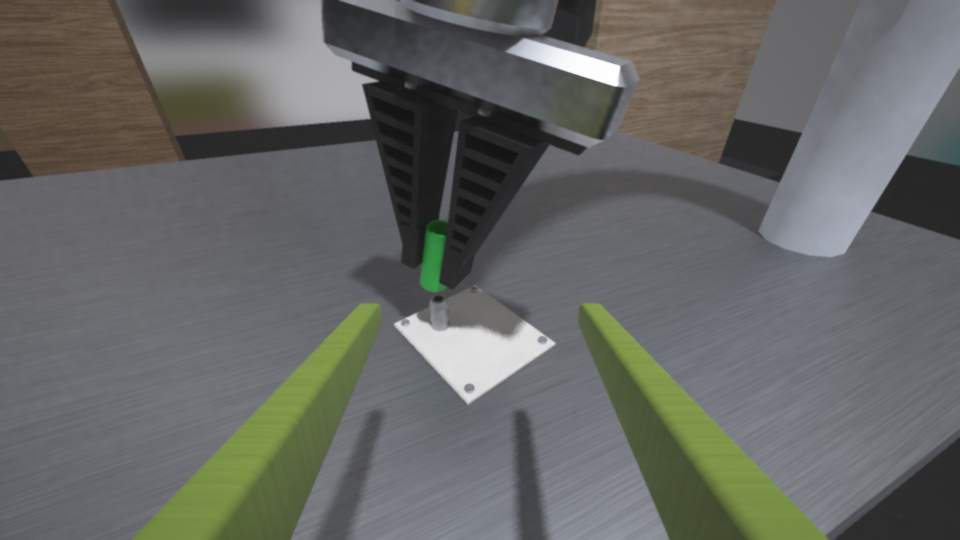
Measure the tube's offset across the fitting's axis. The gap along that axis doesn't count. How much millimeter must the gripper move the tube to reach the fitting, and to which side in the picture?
2.0 mm to the right
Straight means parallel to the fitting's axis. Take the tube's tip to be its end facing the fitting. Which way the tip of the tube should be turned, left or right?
It should be turned to the right.
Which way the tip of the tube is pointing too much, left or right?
It points too much to the left.
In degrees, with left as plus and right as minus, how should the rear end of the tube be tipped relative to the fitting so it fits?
+10°
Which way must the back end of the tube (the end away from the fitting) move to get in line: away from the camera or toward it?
Away from the camera
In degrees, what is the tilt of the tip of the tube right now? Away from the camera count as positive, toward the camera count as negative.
+7°
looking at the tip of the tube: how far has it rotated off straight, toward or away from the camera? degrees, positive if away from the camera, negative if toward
+7°
